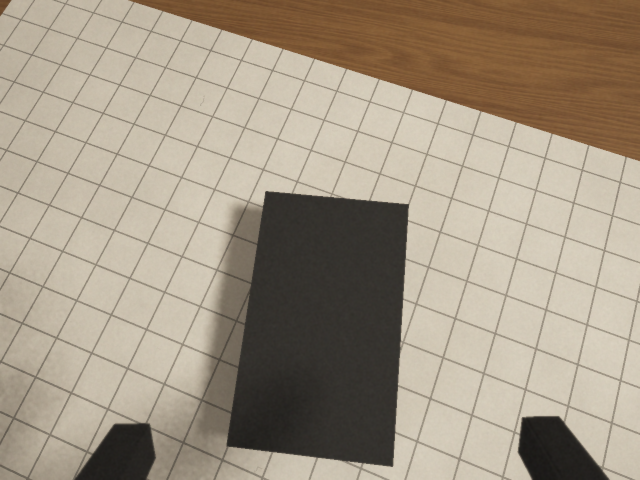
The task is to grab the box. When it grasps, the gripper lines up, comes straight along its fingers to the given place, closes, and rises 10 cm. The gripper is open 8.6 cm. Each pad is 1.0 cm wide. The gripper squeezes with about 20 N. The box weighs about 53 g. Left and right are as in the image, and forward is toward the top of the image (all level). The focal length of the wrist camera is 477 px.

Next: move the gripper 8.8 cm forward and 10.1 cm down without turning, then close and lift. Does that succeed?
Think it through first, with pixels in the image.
Open fingertips: (246, 224) and (421, 219)
Their height above the table: 1.3 cm
Way in: clear.
The fingers overlap it by 2.3 cm from their tips.
Width at the pads: 6.9 cm
Once gripped, the pads press on it head-on.
Weight: about 53 g
Center of mass: (324, 321)
The pads can hold that.
Answer: Yes.

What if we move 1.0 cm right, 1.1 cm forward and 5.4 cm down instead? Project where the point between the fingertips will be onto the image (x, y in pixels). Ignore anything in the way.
(361, 386)

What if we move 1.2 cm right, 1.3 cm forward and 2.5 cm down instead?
(375, 382)

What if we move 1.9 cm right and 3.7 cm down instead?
(395, 425)

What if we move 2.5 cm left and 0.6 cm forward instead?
(230, 409)
